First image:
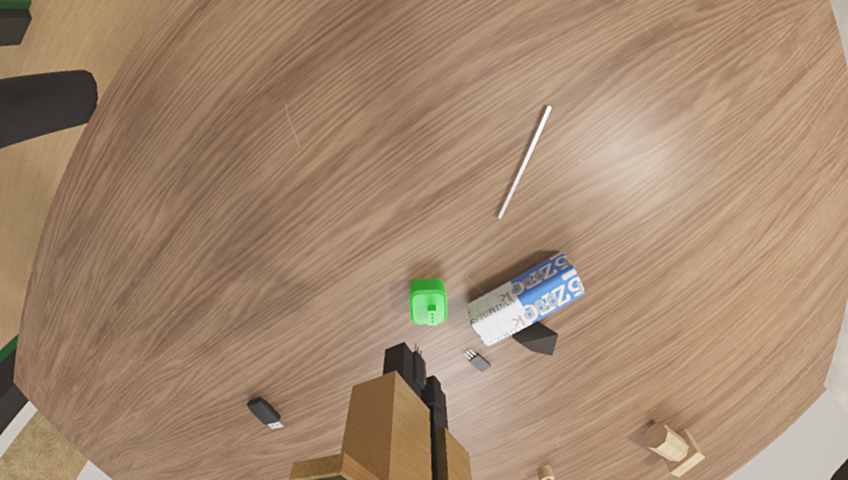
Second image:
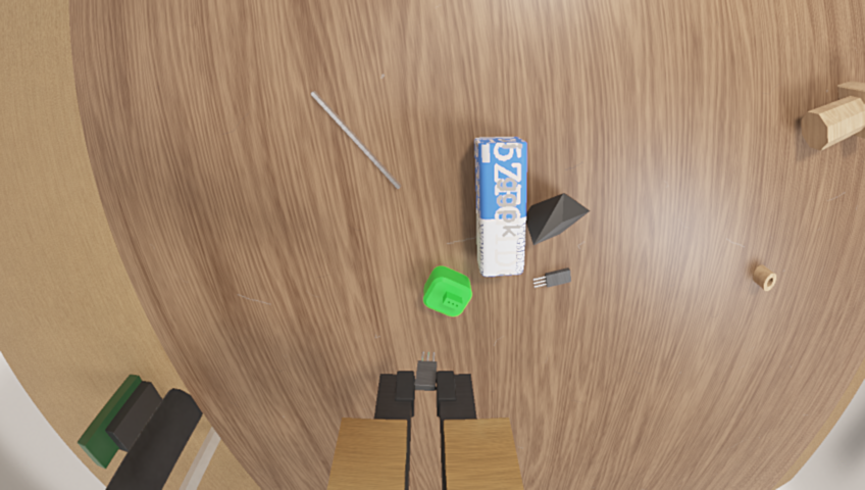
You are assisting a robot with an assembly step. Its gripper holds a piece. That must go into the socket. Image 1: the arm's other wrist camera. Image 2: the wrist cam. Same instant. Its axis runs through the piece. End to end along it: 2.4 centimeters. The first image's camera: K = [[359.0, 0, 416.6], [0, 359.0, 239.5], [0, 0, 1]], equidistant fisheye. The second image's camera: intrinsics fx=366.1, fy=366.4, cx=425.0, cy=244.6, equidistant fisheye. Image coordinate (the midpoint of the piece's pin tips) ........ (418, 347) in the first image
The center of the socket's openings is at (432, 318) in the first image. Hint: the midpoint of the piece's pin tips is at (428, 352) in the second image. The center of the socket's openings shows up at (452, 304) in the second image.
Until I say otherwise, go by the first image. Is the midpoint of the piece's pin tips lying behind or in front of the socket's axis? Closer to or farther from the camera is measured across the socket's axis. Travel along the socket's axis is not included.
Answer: in front

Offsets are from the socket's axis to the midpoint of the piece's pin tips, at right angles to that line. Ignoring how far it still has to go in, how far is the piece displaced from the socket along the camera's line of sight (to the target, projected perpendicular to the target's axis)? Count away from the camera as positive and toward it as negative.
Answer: -10.2 mm

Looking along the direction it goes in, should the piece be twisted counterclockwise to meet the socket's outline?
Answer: No.

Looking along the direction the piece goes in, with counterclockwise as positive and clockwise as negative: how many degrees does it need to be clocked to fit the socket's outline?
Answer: -26°

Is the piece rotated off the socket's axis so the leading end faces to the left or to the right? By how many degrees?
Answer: Unclear from this view: probably between 17° left and 18° right. I'd look again from closer, or from another side.

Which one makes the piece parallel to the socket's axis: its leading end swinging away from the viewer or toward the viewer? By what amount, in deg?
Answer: Can't tell exactly from this view: probably between 20° toward and 15° away. I'd look again from closer, or from another side.

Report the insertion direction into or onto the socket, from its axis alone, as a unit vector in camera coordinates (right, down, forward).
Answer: [0.00, -0.39, 0.92]

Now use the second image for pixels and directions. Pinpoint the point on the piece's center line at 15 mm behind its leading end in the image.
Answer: (426, 374)

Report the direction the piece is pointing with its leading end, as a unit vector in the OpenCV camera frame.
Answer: [0.07, -0.38, 0.92]

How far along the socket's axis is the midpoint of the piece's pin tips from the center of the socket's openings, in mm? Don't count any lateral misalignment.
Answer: 38.4 mm

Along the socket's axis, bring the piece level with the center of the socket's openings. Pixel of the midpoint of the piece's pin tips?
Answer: (429, 307)

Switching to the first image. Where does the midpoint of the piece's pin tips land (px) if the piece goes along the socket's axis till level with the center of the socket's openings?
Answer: (418, 304)

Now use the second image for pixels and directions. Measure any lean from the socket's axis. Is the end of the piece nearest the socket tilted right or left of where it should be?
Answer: right

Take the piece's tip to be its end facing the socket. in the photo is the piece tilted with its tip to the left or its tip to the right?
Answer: right
